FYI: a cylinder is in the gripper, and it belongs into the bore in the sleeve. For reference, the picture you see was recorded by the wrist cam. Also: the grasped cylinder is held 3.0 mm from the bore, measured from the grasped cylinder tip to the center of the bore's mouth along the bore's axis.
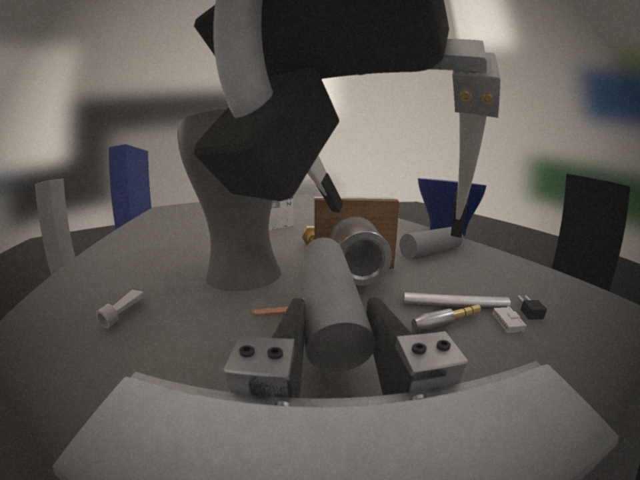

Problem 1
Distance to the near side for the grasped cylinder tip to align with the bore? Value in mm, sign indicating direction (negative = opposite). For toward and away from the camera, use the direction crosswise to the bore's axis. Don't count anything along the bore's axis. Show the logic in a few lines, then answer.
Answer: Tip at (323, 256), bore at (364, 259)
Gap along the axis ≈ 3.0 mm
Pushed straight in, it lands at (323, 255)
Its miss has a component of 17.9 px to the near side
Scale that way ≈ 1.22 px/mm
Offset = 17.9 / 1.22 = 14.7 mm
Answer: -14.7
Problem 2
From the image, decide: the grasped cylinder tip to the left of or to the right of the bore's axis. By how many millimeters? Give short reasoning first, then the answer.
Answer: Tip at (323, 256), bore at (364, 259)
Gap along the axis ≈ 3.0 mm
Pushed straight in, it lands at (323, 255)
Its miss has a component of 37.4 px left
Scale that way ≈ 1.31 px/mm
Offset = 37.4 / 1.31 = 28.5 mm
Answer: 28.5 mm left
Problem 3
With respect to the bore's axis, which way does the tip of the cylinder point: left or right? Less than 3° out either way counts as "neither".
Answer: neither
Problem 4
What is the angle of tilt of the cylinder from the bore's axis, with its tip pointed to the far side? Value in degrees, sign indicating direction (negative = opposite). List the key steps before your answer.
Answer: If it were straight, the cylinder would be seen about 20° from end-on
It's seen about 24° from end-on
Its rear end leans 24 - 20 = 4° to the far side, so its tip points to the near side
Answer: -4
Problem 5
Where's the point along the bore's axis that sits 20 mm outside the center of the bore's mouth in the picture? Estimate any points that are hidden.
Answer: (369, 269)
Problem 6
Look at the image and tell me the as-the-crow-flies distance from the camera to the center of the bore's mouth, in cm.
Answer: 19.8 cm
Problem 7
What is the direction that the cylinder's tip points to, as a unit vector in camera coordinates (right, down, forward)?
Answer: [-0.07, -0.35, 0.94]
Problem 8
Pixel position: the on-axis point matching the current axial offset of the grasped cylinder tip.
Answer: (364, 260)
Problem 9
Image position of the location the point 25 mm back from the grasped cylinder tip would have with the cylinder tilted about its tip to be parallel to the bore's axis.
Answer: (324, 269)
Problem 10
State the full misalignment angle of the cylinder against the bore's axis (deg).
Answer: 5
